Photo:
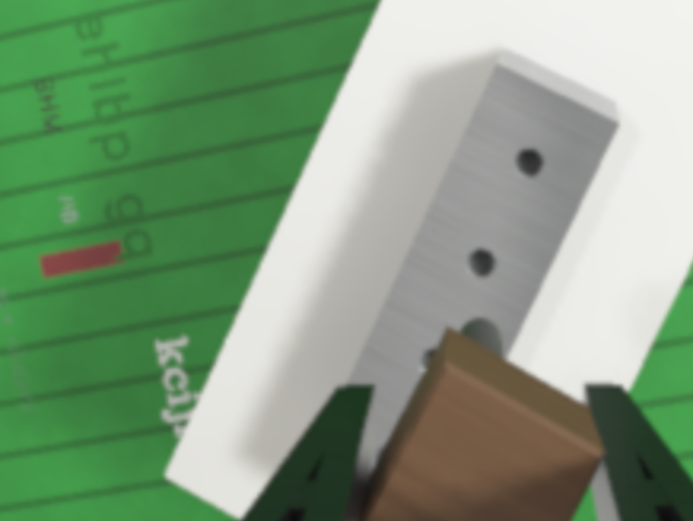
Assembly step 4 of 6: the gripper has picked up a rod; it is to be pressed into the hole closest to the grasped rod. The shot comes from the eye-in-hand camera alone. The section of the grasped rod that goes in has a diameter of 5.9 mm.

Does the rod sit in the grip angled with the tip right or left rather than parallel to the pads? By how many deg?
0°
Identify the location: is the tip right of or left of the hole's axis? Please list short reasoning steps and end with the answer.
Tip at (479, 338), hole at (529, 162)
Gap along the axis ≈ 83.5 mm
Pushed straight in, it lands at (519, 158)
Its miss has a component of 9.9 px left
Scale that way ≈ 4.3 px/mm
Offset = 9.9 / 4.3 = 2.3 mm
So: left
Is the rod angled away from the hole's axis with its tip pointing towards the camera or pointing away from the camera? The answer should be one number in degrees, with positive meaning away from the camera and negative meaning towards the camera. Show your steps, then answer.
Tip at (479, 338)
30 mm back along its center line: (480, 459)
If it were straight, that would be at (445, 490)
The difference has a component of 37.1 px towards the camera
At about 9.85 px/mm, that's 37.1 / 9.85 = 3.8 mm
Its rear end leans asin(3.8 / 30) = 7° that way, so its tip points away from the camera
So: +7
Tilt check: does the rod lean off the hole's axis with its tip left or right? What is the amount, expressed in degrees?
left, 5°
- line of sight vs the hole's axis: 17°
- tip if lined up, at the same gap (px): (495, 346)
